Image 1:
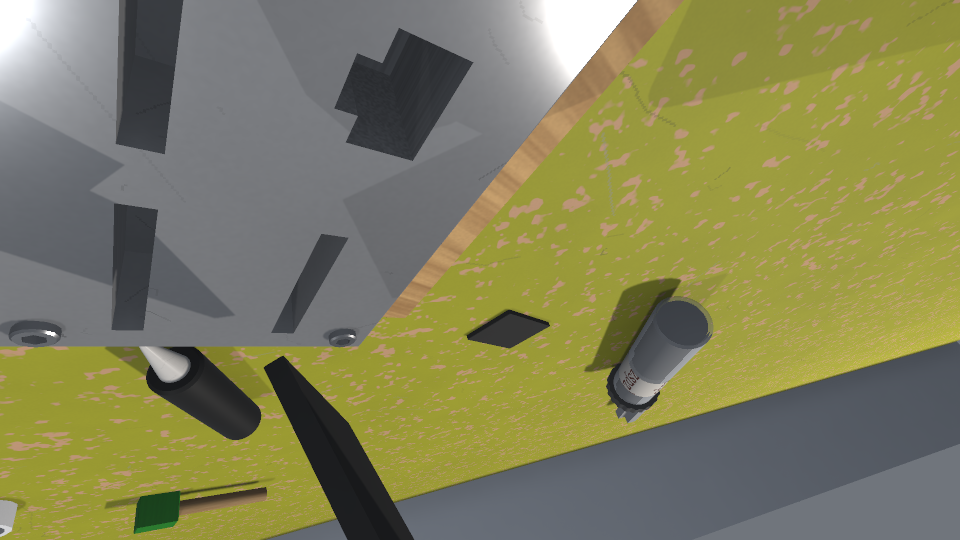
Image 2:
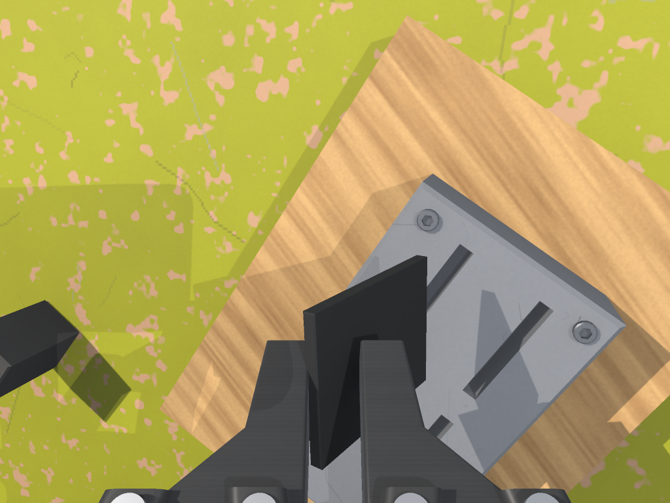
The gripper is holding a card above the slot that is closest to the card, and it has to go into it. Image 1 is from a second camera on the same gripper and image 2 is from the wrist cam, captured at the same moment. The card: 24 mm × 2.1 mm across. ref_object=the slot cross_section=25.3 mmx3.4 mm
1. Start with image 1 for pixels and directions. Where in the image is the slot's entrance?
(305, 290)
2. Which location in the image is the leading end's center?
(313, 399)
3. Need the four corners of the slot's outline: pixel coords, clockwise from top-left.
(321, 233), (348, 237), (293, 333), (270, 332)
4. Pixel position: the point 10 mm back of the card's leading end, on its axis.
(350, 469)
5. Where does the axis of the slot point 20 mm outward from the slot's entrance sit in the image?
(316, 435)
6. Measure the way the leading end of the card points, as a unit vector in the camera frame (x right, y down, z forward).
[-0.60, -0.65, 0.47]
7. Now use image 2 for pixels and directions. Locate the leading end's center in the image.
(421, 318)
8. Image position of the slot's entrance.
(429, 296)
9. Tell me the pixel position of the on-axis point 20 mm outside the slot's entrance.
(418, 328)
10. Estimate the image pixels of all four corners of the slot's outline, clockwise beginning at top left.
(459, 243), (473, 253), (401, 345), (389, 335)
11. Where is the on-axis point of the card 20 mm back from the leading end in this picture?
(360, 360)
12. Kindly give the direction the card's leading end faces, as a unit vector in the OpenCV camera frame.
[0.60, -0.23, 0.77]
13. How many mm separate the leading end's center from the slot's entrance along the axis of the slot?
15.5 mm
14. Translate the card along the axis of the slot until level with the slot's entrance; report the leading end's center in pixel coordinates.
(430, 294)
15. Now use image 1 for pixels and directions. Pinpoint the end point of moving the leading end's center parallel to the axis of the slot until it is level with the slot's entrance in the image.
(305, 291)
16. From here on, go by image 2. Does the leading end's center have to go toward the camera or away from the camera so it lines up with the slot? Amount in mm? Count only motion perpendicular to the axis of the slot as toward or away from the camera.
Away, 0.3 mm
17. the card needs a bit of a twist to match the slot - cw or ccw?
cw
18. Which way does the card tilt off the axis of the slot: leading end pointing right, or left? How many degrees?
Right, 19.2°
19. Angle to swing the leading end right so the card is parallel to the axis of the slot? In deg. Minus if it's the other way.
-19.2
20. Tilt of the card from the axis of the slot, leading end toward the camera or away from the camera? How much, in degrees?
Toward, 10.1°
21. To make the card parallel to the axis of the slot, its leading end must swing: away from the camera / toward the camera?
Away
